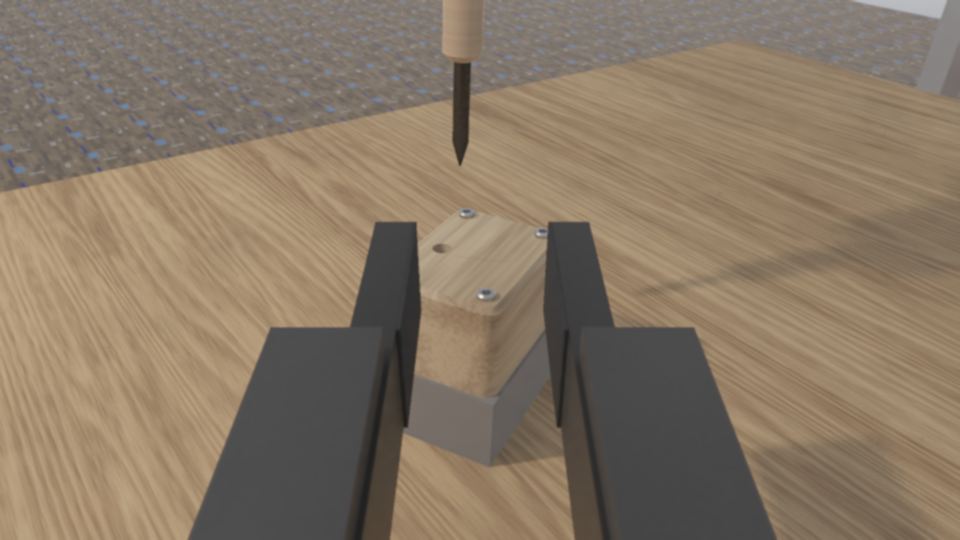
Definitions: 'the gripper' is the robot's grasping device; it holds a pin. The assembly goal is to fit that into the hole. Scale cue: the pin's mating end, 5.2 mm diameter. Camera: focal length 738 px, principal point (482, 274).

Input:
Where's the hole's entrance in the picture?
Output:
(441, 248)
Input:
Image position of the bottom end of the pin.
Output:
(460, 165)
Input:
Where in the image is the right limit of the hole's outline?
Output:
(451, 248)
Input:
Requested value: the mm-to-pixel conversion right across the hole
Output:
3.6
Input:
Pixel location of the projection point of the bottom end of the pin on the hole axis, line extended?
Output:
(442, 214)
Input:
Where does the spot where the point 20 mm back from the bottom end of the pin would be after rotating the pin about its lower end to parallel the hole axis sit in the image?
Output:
(461, 103)
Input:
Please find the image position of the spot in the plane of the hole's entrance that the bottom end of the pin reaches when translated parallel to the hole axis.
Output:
(459, 196)
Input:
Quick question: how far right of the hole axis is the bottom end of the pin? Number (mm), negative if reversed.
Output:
+4.9
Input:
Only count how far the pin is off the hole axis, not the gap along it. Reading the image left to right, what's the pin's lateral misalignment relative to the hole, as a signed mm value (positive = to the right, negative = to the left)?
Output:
+4.9 mm
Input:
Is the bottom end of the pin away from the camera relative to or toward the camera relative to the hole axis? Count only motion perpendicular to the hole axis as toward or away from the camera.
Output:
away
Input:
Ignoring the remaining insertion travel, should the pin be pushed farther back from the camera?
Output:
No.
